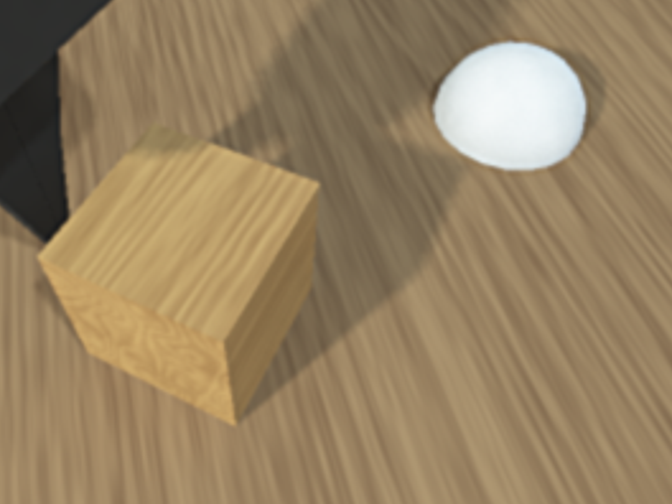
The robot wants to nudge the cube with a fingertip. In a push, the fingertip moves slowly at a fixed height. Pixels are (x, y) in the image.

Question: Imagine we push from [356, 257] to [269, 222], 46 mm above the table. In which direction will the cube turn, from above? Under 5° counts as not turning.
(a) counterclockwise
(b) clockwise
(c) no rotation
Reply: a
